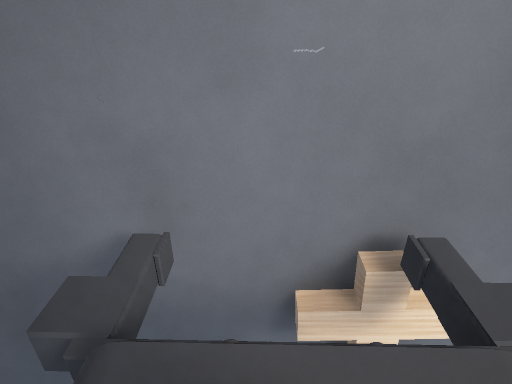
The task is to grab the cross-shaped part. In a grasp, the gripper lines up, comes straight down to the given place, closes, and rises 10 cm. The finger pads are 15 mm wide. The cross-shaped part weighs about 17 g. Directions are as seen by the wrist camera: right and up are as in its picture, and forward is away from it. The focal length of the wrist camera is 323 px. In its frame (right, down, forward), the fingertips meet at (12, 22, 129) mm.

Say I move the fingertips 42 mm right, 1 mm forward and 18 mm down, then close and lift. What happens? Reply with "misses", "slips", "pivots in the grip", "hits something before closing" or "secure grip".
misses

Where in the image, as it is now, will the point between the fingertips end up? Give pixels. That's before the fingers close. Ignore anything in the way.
(391, 292)

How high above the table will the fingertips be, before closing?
17 mm

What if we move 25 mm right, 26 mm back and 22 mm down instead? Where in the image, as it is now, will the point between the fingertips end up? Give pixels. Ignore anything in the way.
(373, 330)
